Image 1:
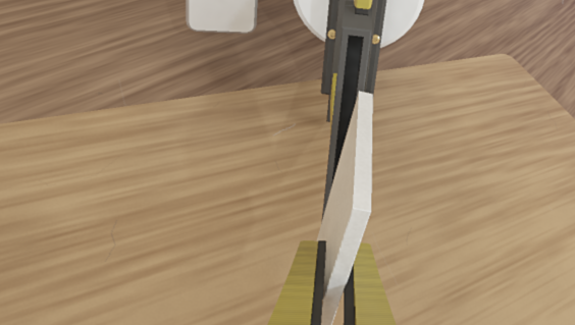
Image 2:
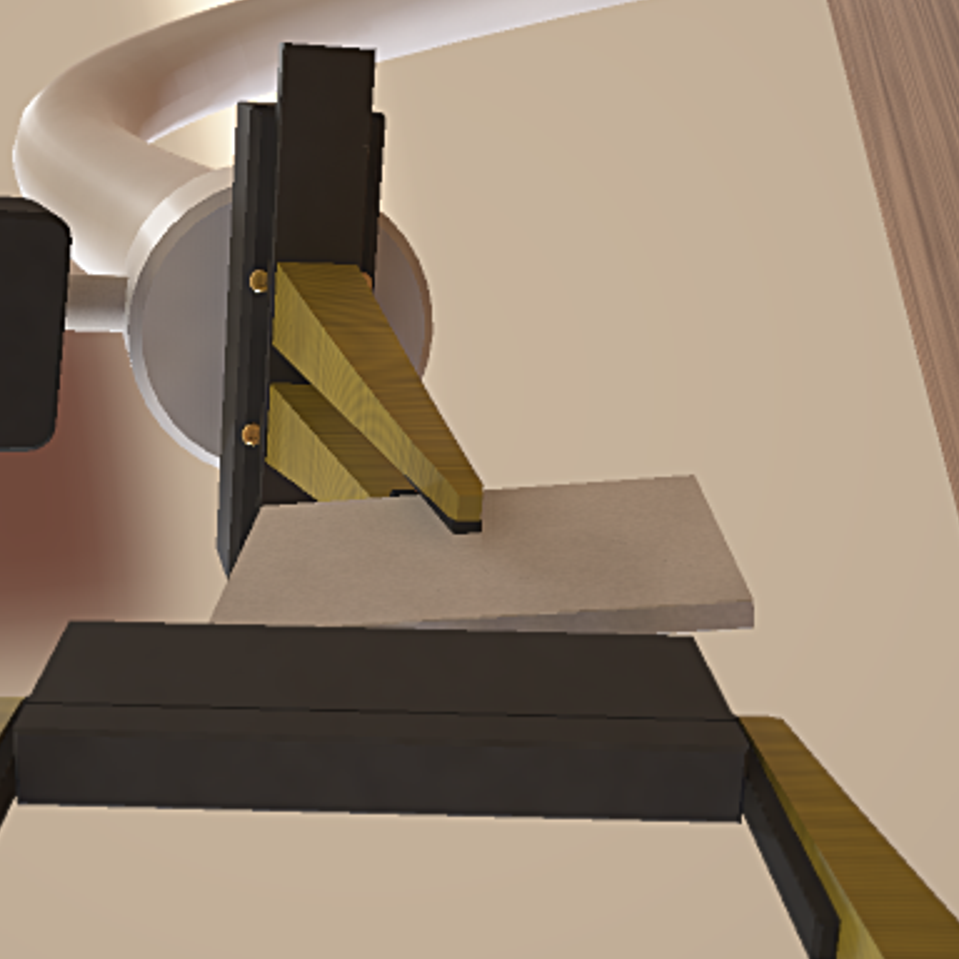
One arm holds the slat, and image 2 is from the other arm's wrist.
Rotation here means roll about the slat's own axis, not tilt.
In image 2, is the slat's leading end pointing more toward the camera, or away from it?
Toward

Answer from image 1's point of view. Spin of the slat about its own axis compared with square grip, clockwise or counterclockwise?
Clockwise

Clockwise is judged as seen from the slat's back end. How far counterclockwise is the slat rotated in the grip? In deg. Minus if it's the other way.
-9.9
